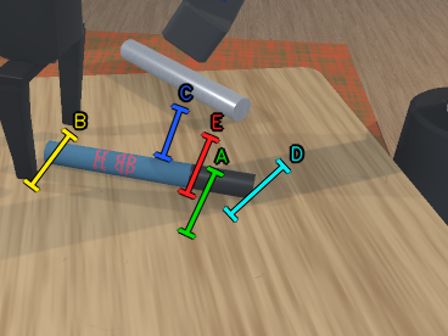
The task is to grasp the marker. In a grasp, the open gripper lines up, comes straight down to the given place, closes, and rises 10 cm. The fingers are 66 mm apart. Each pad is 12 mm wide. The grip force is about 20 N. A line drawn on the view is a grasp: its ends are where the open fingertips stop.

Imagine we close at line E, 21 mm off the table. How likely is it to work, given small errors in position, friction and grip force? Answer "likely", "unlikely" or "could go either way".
unlikely
